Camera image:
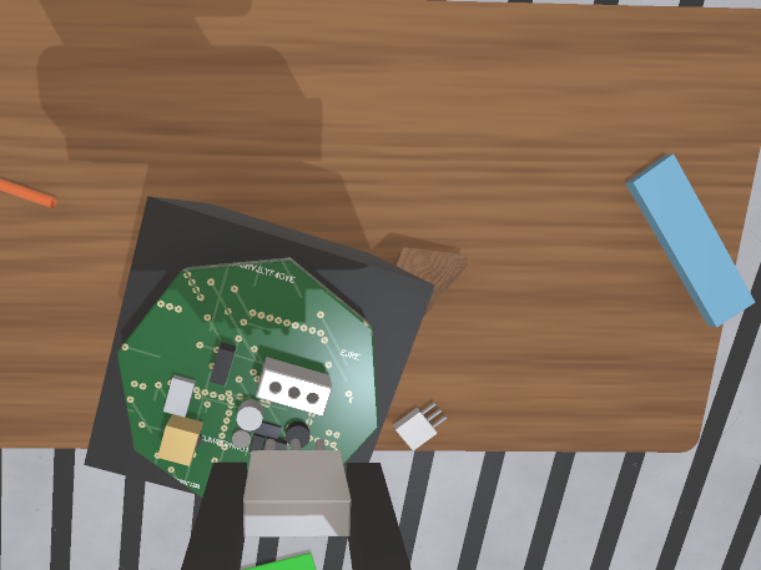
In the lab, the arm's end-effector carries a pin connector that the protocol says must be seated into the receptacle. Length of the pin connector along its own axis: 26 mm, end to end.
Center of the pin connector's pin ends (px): (295, 443)
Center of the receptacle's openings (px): (294, 393)
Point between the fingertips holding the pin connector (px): (296, 483)
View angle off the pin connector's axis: 26 degrees
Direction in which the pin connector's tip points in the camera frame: [-0.01, -0.17, 0.99]
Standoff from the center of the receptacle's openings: 27.2 mm
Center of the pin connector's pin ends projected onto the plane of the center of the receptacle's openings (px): (293, 393)
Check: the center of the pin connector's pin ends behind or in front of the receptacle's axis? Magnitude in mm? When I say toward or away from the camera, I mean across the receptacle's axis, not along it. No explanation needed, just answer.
0.0 mm
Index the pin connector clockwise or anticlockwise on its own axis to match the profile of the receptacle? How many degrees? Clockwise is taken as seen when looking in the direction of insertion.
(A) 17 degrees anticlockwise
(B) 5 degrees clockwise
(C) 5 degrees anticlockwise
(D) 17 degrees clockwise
D
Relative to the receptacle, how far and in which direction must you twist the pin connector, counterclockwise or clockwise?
Twist it 17° clockwise.
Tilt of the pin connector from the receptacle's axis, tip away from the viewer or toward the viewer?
Away
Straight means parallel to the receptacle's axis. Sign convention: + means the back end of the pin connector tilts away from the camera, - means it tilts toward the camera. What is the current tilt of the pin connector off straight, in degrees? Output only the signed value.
-2
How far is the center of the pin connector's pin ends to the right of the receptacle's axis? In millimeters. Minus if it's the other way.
0.0
